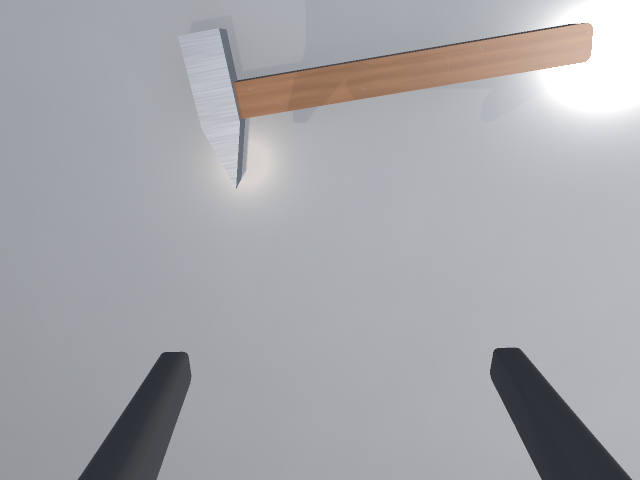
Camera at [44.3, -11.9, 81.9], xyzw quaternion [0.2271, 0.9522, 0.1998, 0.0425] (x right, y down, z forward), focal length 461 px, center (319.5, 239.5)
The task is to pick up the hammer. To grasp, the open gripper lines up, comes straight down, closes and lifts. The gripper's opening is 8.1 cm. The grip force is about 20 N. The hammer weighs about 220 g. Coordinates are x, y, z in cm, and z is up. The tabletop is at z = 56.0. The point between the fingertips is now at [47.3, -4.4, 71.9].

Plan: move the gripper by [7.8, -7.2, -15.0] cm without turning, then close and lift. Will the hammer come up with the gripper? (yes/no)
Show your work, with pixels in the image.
Open fingertips: [64, 142] and [214, 141]
Their height above the table: 0.9 cm
Way in: a finger hits the hammer at [216, 154].
Answer: no

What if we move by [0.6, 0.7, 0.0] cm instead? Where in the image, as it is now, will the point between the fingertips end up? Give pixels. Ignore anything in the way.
[333, 390]

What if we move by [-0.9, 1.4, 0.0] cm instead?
[393, 387]

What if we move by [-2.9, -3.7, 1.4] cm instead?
[396, 225]
